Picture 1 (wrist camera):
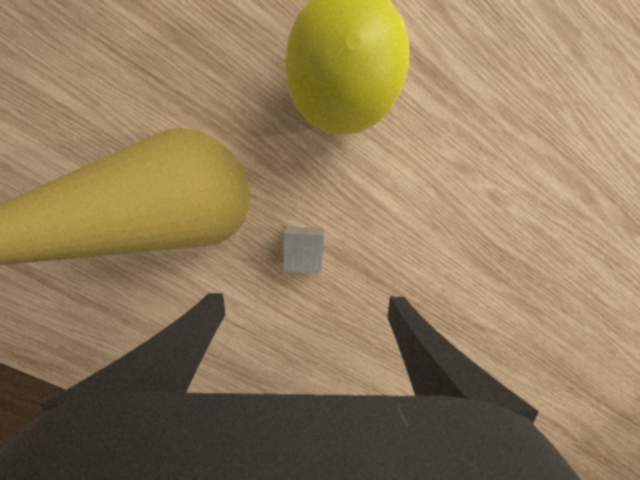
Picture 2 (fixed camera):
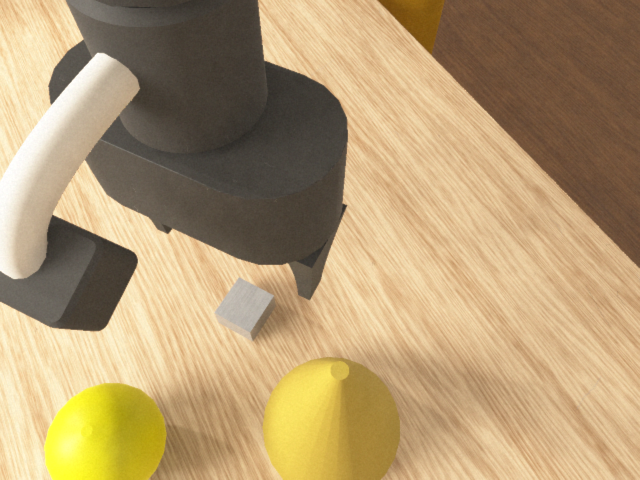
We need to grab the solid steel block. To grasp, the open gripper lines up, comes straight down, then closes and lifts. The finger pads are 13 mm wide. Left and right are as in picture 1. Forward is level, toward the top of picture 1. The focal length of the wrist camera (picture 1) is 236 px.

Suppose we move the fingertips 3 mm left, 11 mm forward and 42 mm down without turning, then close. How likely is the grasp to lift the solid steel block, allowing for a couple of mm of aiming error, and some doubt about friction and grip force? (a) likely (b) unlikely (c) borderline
c

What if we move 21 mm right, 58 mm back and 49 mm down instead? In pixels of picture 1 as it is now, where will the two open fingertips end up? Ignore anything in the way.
(285, 331) and (391, 333)

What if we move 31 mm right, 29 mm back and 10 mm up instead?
(287, 365) and (451, 368)

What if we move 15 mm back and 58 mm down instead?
(256, 276) and (364, 278)

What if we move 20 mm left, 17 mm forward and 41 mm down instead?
(214, 243) and (341, 246)
